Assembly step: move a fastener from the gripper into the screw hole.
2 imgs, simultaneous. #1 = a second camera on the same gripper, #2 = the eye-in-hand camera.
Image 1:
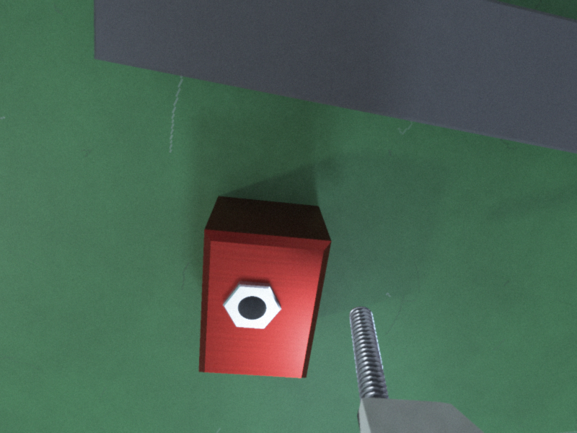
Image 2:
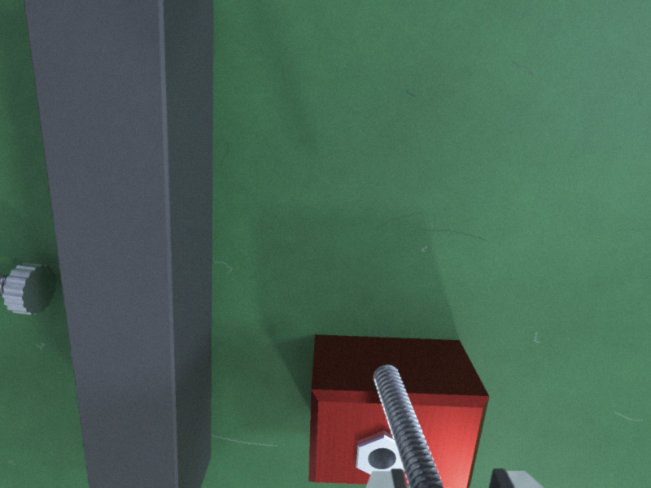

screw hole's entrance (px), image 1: (252, 308)
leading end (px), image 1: (360, 313)
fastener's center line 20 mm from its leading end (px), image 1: (371, 382)
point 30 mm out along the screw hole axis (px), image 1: (244, 409)
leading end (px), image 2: (385, 373)
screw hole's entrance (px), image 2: (382, 458)
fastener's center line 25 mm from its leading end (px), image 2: (421, 472)
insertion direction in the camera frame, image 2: [0.01, -0.34, 0.94]
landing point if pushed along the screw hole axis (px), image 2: (384, 369)
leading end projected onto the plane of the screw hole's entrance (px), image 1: (359, 310)
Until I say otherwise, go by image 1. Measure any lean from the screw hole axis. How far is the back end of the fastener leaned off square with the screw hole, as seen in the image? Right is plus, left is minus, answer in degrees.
-6.9°
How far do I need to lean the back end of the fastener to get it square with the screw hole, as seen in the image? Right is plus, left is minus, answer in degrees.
6.9°
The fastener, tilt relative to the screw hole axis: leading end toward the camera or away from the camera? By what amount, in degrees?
toward, 6.7°
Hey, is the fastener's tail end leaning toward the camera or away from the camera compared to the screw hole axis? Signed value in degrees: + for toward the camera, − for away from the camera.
-6.7
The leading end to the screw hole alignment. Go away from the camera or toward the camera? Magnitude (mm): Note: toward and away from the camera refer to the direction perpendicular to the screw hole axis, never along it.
toward, 5.7 mm
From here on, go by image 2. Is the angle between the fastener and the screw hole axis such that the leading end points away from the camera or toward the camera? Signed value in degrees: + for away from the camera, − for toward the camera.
-6.6
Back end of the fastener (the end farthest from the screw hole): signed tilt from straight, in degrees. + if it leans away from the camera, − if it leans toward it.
6.6°
